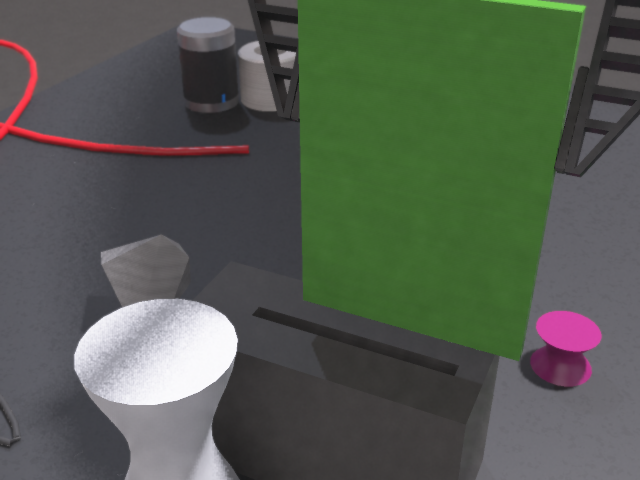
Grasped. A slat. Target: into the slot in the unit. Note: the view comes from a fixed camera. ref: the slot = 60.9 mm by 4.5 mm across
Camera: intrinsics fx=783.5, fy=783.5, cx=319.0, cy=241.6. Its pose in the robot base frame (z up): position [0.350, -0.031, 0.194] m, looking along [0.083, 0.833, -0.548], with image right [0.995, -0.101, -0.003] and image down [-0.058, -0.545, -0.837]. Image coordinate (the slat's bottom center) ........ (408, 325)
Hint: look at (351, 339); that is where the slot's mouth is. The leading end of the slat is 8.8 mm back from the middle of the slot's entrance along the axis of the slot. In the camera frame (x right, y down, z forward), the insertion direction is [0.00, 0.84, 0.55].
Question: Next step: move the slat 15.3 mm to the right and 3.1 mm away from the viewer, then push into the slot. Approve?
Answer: No. That move goes the wrong way. Move the slat 15.3 mm to the left and 3.1 mm away from the viewer. Then push it straight in.

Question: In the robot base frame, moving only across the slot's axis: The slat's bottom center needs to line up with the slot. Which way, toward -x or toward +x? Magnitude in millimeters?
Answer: 14.4 mm -x

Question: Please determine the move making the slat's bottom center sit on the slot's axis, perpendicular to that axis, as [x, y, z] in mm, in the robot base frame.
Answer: [-14.4, 6.1, 0.0]

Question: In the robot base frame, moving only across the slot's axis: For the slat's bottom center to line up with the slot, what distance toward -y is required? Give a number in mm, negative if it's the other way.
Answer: -6.1

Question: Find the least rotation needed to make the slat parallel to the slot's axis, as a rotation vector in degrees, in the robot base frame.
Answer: [0, 0, 0]

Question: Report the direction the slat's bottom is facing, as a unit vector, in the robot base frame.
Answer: [0.00, 0.00, -1.00]
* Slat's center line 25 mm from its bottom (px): (413, 247)
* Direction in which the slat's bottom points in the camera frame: [0.00, 0.84, 0.55]
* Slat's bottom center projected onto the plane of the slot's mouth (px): (406, 350)
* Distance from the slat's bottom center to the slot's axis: 15.6 mm
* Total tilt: 0 deg
